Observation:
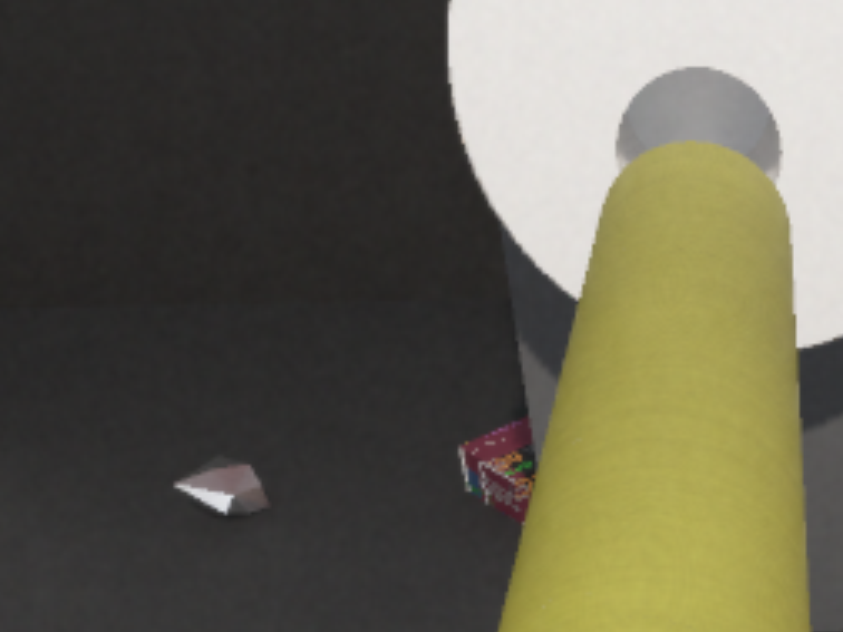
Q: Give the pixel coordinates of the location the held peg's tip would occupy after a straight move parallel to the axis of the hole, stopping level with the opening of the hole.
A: (694, 151)

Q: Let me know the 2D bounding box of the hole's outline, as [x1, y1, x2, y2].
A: [615, 67, 781, 235]

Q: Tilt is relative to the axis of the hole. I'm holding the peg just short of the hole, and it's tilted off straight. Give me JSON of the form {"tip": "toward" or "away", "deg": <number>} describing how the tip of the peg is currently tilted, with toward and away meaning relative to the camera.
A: {"tip": "toward", "deg": 2}

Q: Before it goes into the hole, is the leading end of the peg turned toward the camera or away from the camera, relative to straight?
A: toward

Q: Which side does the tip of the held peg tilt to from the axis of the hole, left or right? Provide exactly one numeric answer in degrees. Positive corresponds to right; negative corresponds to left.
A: +3

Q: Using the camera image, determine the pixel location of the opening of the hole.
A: (699, 154)

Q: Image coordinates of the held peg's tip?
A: (695, 238)

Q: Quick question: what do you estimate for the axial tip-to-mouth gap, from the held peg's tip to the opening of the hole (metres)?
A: 0.0454 m

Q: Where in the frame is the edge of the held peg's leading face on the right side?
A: (791, 240)
